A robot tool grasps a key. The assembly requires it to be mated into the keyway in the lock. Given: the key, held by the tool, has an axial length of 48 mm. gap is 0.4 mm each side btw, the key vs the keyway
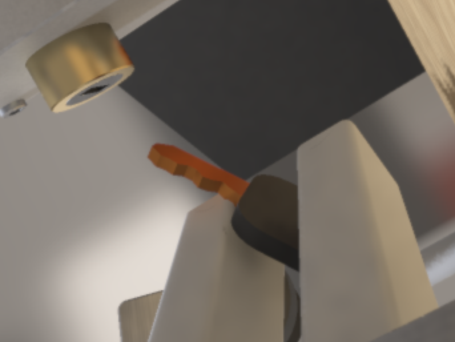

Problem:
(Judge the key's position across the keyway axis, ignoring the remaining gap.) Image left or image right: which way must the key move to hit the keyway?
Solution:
Image left

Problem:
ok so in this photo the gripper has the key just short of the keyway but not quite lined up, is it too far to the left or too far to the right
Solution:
too far to the right

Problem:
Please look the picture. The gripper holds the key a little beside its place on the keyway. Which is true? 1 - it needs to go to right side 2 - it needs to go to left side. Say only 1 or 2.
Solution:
2

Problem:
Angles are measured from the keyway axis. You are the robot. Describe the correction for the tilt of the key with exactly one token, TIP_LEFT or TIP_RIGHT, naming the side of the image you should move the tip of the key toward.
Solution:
TIP_RIGHT

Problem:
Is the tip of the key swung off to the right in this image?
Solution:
No.

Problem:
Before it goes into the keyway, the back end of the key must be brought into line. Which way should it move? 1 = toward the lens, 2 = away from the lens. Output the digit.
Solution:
2

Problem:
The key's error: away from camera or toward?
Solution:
Toward the camera.

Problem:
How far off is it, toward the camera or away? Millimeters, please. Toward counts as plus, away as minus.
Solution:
+11 mm

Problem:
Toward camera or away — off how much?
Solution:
11 mm toward the camera.
